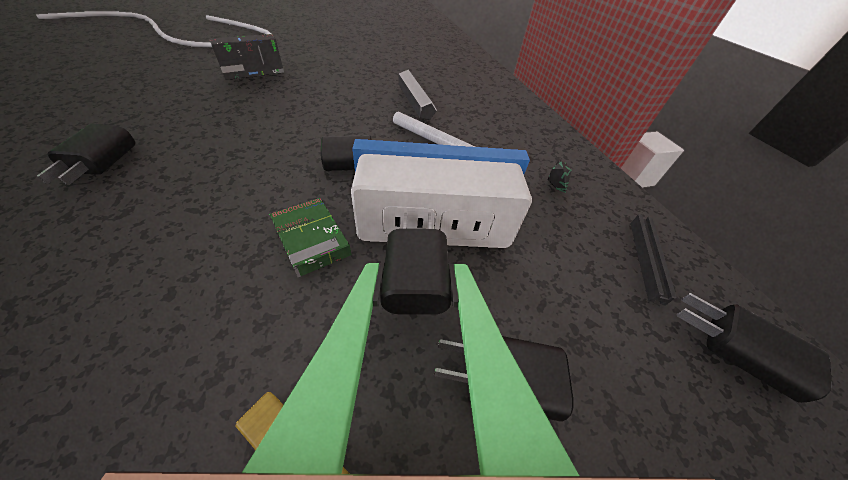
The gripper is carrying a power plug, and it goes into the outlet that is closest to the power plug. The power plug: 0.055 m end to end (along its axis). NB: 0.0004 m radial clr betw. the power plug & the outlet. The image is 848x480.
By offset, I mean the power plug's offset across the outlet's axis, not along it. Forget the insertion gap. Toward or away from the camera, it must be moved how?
Away from the camera
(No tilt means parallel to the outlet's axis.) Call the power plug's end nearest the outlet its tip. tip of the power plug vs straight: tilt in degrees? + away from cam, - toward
+4°
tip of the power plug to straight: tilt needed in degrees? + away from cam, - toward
-4°
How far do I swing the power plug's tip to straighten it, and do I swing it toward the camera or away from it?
4°, toward the camera
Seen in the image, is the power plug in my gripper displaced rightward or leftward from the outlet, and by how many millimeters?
Rightward, 4.7 mm
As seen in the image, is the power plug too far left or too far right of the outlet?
Too far right
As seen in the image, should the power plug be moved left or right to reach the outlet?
Left
